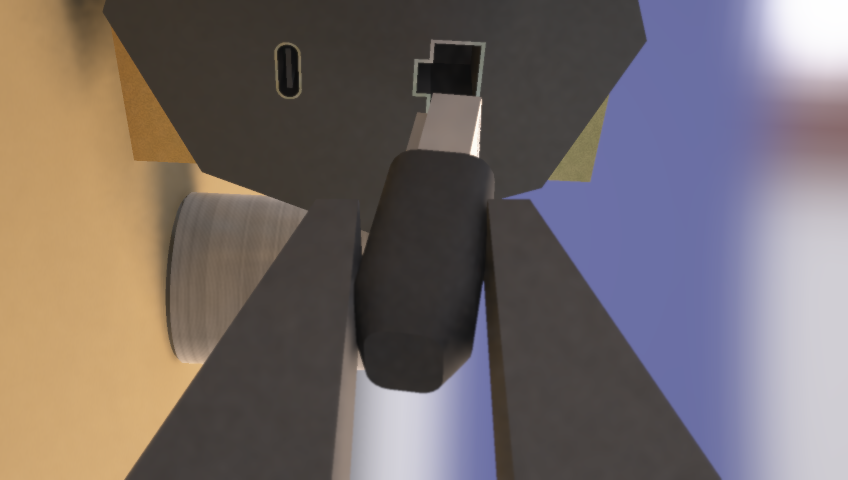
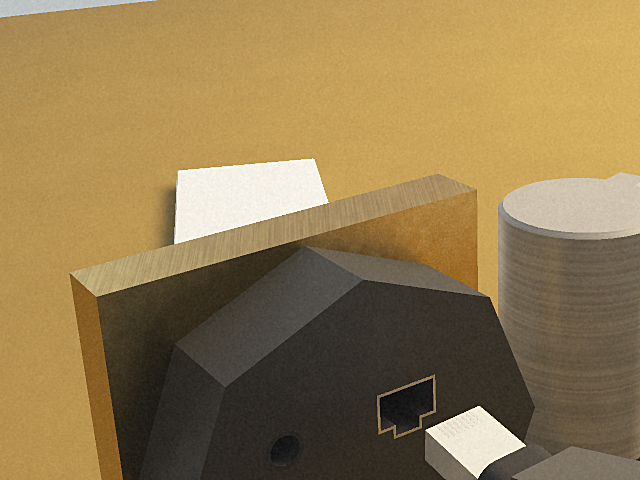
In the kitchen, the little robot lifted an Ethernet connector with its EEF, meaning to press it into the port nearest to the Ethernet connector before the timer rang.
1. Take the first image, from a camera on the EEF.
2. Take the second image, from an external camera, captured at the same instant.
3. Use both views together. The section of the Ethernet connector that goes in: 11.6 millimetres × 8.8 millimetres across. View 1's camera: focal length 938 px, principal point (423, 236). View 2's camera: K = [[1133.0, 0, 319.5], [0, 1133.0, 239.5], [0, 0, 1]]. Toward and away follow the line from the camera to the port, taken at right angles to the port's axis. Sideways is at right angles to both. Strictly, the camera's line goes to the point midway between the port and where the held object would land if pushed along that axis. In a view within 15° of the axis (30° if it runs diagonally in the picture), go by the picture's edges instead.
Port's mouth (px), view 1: (454, 79)
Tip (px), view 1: (456, 130)
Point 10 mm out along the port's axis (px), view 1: (456, 116)
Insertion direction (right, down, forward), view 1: [0.00, -0.65, 0.76]
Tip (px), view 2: (451, 431)
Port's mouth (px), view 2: (406, 404)
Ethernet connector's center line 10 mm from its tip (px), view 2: (487, 464)
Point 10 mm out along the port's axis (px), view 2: (440, 427)
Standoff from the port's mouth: 12.2 mm
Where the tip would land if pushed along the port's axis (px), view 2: (410, 403)
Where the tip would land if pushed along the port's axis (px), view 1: (454, 83)
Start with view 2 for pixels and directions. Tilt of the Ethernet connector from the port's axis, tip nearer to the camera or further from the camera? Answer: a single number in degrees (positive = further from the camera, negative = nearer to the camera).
-6
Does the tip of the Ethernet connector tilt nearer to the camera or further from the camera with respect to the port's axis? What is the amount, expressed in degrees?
6 degrees nearer
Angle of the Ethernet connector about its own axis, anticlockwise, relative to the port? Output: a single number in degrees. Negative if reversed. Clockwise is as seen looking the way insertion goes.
3
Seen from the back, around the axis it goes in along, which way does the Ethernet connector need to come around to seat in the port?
Clockwise
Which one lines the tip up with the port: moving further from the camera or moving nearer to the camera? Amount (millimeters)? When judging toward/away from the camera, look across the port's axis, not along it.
0.5 mm nearer
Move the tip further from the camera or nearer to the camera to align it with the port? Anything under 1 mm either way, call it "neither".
neither
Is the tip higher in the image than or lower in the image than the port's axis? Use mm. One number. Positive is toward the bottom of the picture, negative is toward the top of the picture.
-0.5
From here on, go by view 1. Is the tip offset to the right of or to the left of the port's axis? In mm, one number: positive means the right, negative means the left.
-0.1
